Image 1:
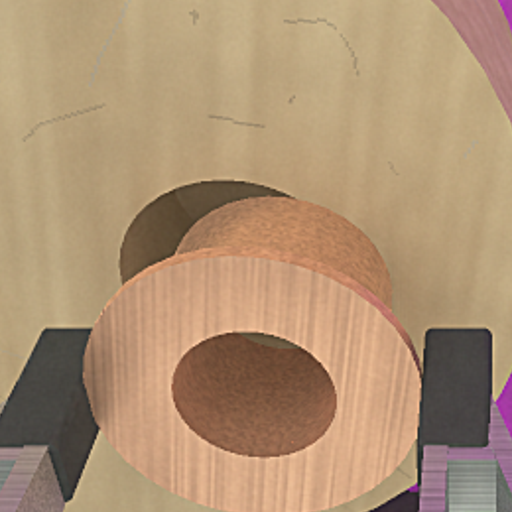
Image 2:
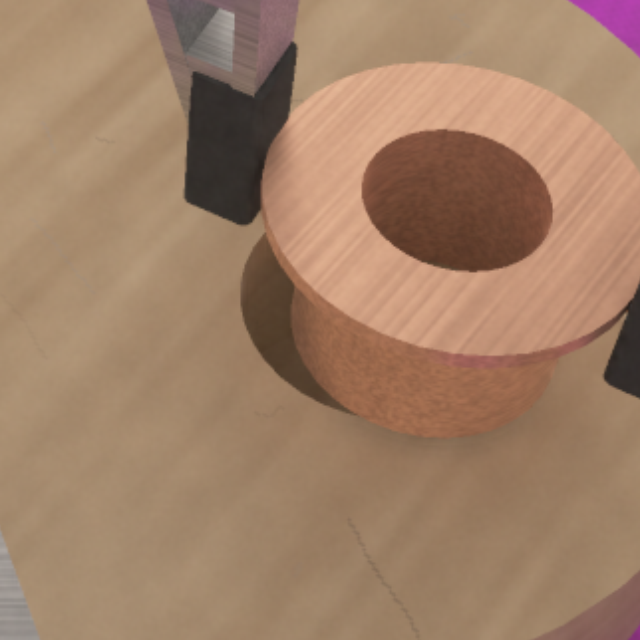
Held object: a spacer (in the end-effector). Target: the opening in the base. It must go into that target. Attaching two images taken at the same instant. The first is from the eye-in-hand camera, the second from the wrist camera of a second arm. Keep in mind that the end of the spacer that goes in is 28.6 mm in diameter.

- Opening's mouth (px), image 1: [239, 281]
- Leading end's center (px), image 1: [282, 291]
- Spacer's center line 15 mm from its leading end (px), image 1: [263, 363]
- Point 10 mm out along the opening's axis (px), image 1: [224, 329]
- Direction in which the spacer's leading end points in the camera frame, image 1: [0.00, -0.56, 0.83]
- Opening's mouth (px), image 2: [379, 301]
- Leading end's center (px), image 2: [423, 326]
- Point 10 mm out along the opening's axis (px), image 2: [391, 245]
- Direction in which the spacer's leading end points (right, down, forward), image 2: [0.00, 0.69, 0.73]
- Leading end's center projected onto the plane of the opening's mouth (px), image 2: [422, 329]
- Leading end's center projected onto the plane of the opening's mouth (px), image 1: [283, 288]

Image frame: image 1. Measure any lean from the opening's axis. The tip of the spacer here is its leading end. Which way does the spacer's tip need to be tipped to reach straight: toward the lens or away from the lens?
Toward the lens, by 1.9°.

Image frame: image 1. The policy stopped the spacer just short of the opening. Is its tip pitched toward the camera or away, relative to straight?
Its tip is pitched away from the camera.

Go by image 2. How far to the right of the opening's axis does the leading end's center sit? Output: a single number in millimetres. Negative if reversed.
+5
